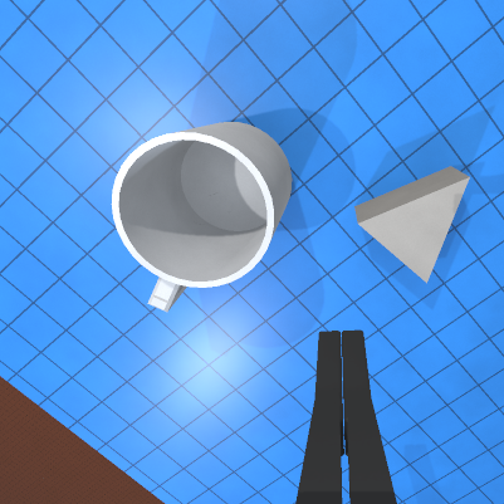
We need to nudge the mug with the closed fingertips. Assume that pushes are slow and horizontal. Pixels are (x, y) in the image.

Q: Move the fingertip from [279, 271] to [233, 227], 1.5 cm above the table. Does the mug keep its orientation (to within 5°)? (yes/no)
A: no
